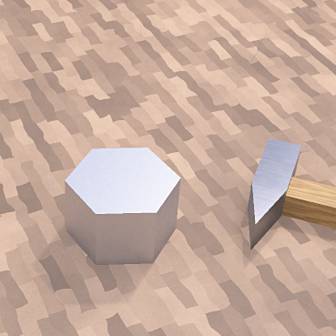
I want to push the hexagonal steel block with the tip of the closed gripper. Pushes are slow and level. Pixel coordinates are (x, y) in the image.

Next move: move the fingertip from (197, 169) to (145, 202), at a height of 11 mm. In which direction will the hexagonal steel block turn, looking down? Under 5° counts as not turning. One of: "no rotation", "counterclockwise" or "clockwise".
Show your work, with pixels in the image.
In the image, it goes mostly left.
The center of mass is at (122, 205). Projected to the push's height, it's at (121, 218).
The push's line passes through the center of mass.
Pushing left, through the center of mass, slides it with almost no turn.
Answer: no rotation
